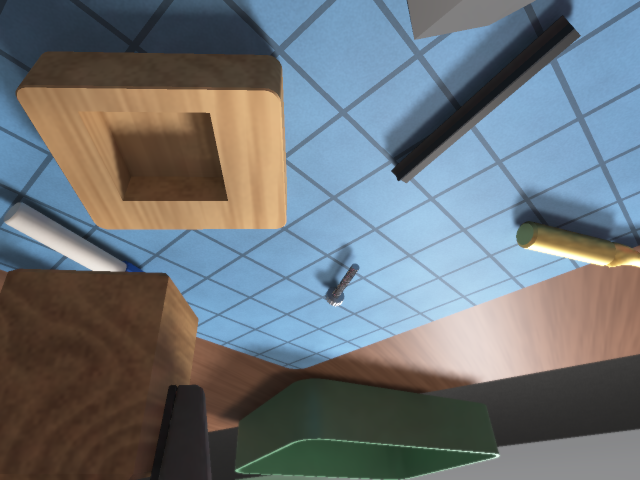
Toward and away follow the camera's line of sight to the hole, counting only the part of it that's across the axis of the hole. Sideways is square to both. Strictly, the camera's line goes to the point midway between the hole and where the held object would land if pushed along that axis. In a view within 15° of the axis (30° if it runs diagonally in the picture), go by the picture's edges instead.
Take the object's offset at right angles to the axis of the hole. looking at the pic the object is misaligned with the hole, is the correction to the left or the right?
to the right

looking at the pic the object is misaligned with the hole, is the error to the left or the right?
to the left

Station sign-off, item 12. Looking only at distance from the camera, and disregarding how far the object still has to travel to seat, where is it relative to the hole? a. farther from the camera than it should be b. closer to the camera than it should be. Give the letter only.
b

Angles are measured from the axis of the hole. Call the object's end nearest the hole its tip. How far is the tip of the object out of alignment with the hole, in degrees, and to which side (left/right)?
3 degrees, left

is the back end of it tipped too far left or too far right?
right

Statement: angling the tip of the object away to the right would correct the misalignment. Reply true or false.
true

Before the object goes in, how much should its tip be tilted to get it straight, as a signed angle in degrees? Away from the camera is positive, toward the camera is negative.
+10°

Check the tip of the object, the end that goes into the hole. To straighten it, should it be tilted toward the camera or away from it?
Away from it
